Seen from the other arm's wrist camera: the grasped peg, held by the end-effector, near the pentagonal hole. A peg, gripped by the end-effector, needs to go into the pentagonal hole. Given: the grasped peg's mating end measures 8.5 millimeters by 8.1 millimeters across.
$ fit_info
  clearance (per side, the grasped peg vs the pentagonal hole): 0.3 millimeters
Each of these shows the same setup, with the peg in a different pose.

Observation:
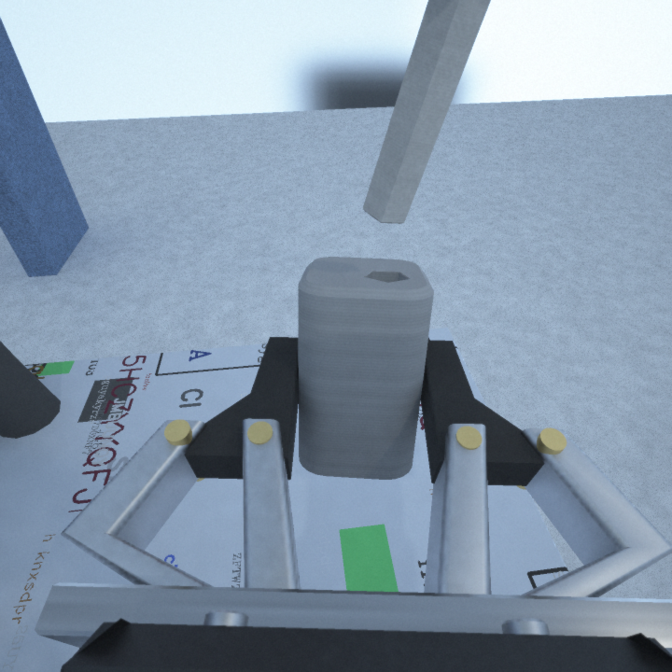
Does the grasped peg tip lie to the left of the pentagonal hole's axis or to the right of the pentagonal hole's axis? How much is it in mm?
2 mm left
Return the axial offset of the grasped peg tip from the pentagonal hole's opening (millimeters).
12

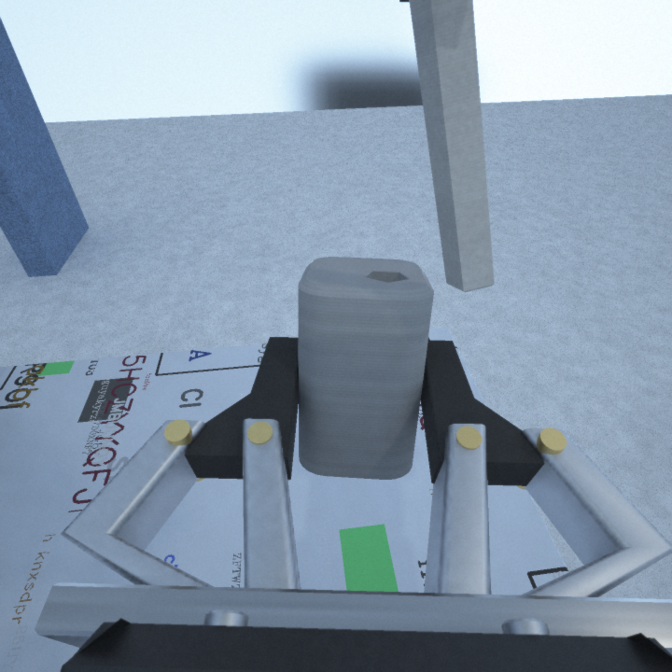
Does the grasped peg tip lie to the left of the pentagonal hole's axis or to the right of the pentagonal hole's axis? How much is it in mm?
16 mm right
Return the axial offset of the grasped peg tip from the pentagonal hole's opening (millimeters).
3

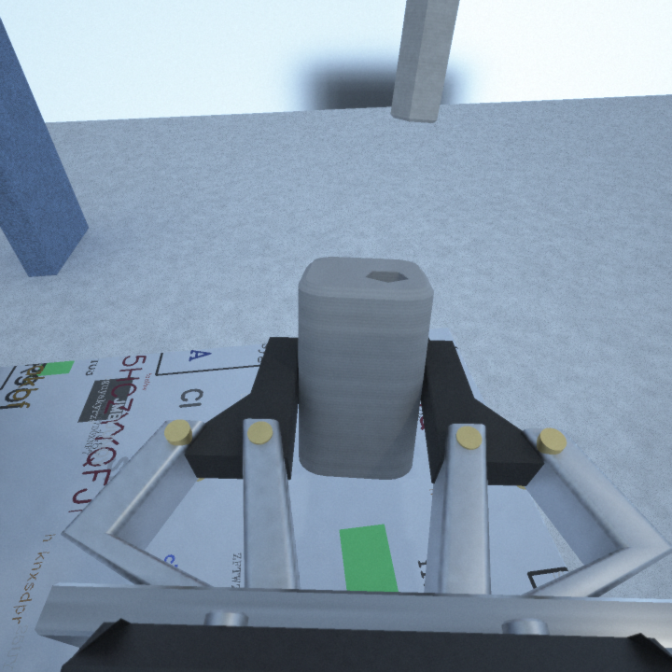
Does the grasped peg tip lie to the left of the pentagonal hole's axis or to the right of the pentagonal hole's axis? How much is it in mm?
3 mm right
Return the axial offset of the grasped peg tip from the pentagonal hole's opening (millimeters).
29

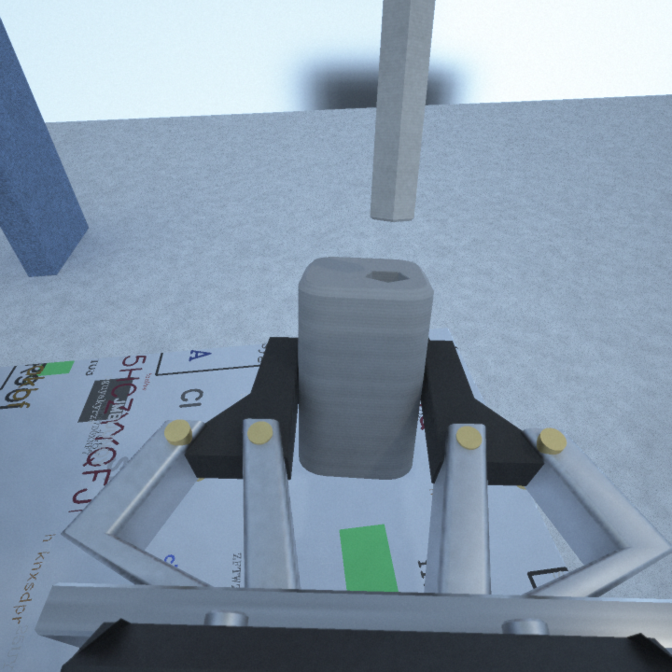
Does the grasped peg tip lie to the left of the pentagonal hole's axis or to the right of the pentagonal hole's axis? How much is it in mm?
0 mm
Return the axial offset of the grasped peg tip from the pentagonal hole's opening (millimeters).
11

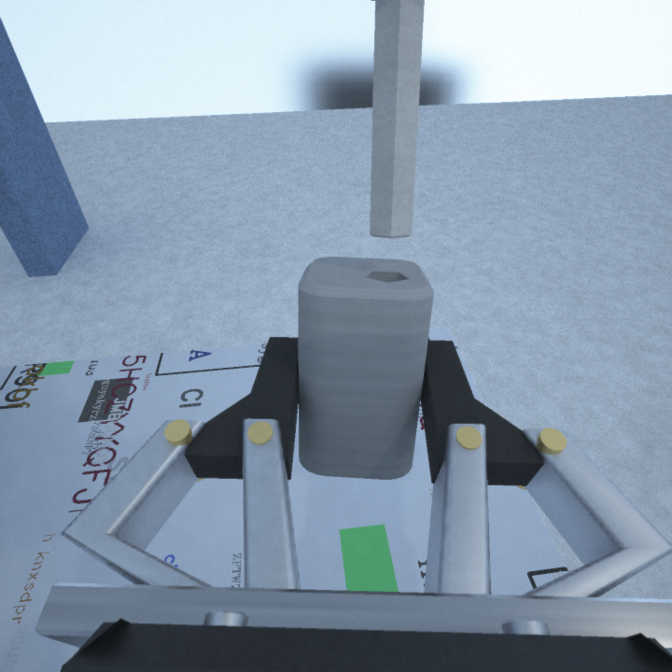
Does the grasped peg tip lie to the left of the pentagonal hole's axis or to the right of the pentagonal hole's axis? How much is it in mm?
0 mm
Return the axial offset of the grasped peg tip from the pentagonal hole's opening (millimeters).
8

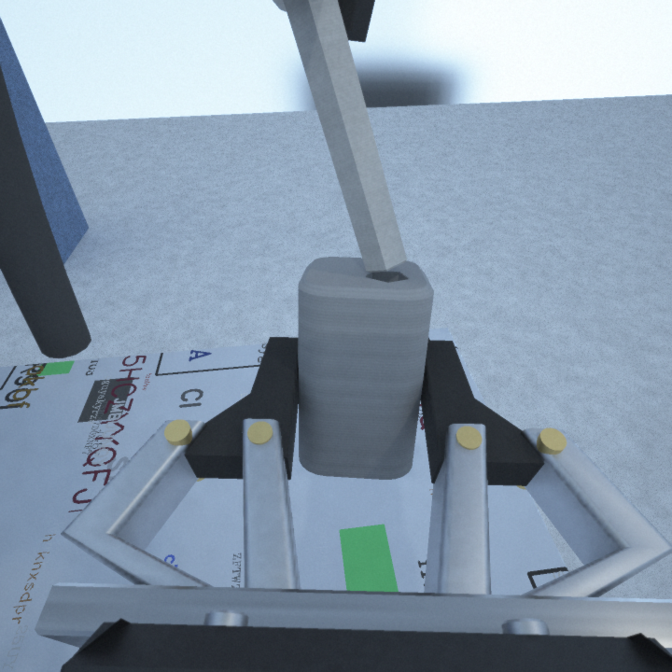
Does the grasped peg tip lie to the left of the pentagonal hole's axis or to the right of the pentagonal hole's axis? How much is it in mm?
0 mm
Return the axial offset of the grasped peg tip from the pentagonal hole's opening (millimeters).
2

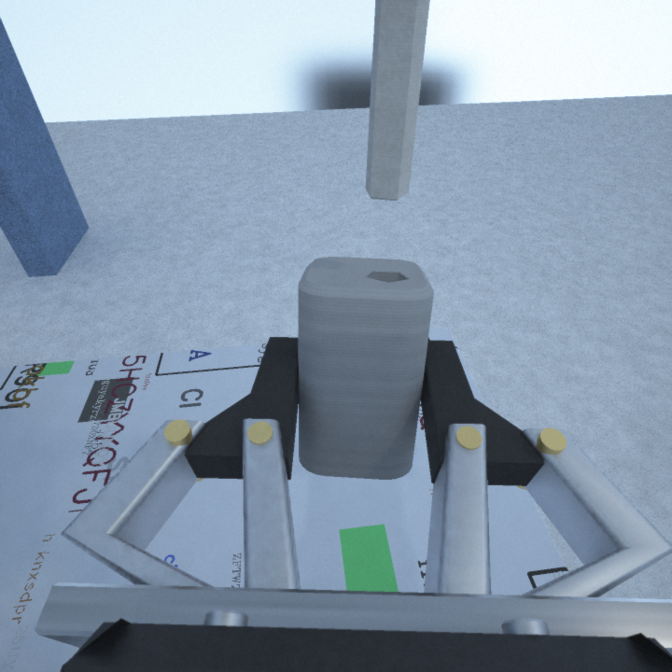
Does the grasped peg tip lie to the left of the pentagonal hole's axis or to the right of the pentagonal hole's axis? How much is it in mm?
1 mm left
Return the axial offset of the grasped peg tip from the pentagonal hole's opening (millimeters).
16

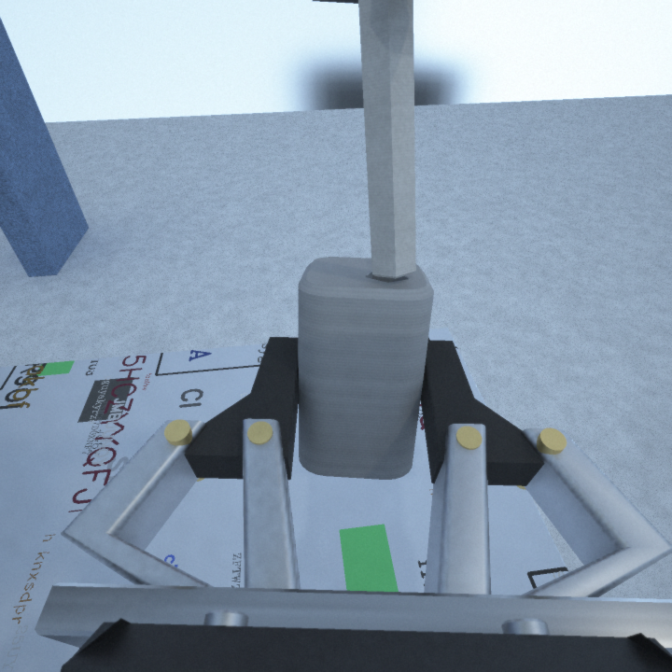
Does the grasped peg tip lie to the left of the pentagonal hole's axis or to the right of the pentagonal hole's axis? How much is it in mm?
1 mm right
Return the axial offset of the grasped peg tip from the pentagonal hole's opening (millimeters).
2
